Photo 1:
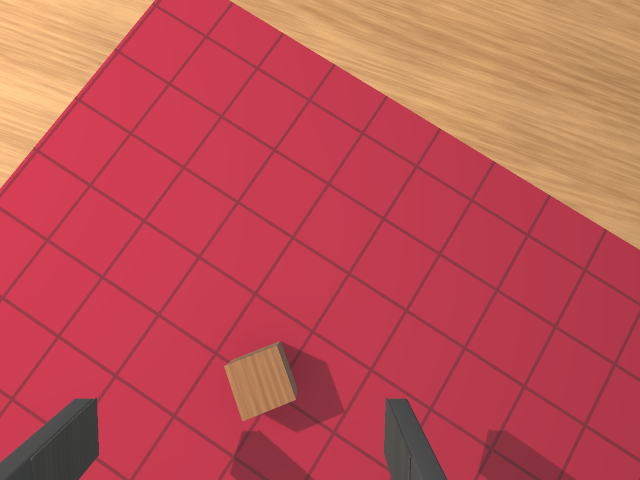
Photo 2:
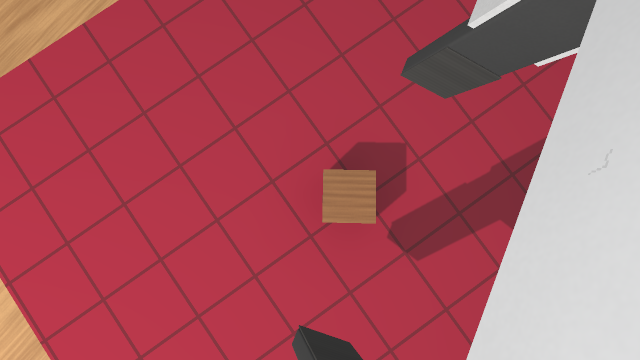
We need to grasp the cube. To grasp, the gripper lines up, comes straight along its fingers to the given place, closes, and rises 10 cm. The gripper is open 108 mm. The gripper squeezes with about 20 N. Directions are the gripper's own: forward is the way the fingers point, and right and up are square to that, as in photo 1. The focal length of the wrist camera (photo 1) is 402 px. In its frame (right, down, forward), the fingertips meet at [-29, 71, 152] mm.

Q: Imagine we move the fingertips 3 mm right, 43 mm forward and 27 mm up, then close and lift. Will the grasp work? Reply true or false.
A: false
